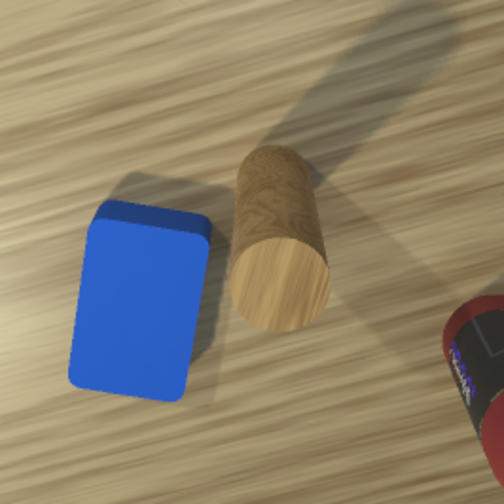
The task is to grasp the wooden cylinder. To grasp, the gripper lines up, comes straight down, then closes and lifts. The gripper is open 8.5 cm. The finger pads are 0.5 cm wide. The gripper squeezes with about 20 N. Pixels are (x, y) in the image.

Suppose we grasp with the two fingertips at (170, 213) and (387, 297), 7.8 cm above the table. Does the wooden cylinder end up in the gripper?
Yes.
